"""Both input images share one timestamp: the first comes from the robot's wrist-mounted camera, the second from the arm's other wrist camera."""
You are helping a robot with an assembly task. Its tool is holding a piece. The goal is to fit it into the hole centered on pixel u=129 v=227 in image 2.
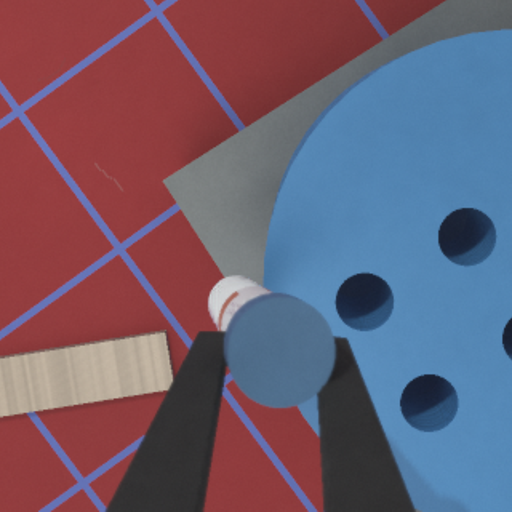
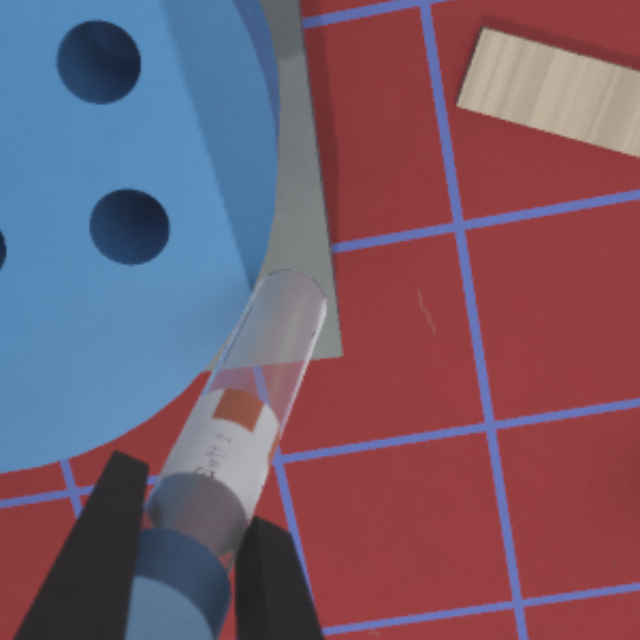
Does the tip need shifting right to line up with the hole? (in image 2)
No

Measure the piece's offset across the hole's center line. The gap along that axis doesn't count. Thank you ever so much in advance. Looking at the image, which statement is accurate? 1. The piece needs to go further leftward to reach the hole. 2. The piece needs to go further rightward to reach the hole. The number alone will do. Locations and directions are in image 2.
1

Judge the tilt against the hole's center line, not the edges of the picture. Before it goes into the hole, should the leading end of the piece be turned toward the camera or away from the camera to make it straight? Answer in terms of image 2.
away

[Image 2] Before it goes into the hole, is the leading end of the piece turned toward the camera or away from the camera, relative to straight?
toward

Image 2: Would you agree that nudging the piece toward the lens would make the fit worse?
No

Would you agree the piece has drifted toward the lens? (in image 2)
No
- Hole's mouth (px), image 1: x=364, y=302
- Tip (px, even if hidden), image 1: x=235, y=302
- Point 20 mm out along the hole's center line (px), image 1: x=372, y=324
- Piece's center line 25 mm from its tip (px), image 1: x=246, y=314
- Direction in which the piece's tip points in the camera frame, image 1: [-0.17, 0.11, 0.98]
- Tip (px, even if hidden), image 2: x=290, y=301
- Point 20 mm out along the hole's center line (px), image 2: x=111, y=274
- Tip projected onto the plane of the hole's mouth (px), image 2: x=290, y=298
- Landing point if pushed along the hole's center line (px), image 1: x=236, y=301

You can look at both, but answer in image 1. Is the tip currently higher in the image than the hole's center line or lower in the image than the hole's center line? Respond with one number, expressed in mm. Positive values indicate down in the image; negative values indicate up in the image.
0
